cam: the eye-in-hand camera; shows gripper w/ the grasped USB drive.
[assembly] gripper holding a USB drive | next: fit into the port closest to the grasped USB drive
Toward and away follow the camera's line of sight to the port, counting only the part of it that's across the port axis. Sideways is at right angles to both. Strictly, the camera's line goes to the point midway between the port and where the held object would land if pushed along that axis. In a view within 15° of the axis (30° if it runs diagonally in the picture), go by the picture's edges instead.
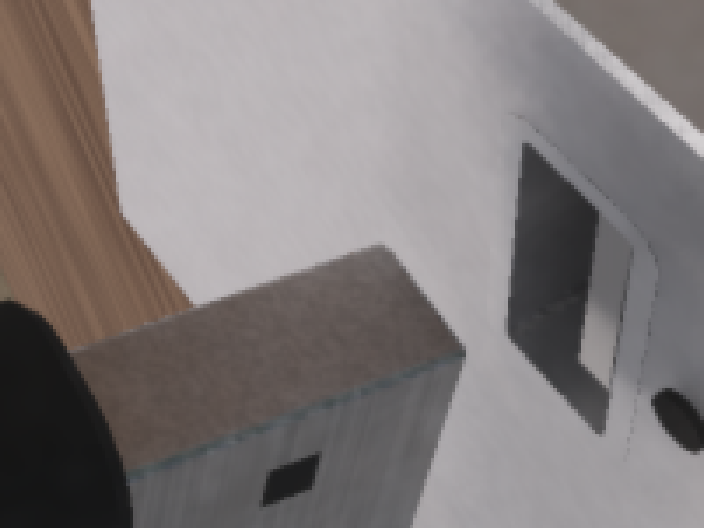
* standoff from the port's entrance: 7 mm
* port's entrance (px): (565, 293)
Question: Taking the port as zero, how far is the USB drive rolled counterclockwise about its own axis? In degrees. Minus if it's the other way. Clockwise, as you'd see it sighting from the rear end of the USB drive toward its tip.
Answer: +1
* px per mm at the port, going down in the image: 33.3
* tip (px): (394, 408)
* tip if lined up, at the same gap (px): (392, 405)
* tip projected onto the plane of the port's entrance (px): (568, 296)
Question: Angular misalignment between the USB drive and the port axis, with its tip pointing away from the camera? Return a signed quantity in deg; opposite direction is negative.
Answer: +9
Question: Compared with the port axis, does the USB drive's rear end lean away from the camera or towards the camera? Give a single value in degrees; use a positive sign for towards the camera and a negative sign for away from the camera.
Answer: +9
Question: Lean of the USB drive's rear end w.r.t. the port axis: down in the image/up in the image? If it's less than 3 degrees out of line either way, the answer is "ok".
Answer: up
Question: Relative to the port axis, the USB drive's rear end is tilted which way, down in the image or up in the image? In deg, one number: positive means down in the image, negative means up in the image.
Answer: -10
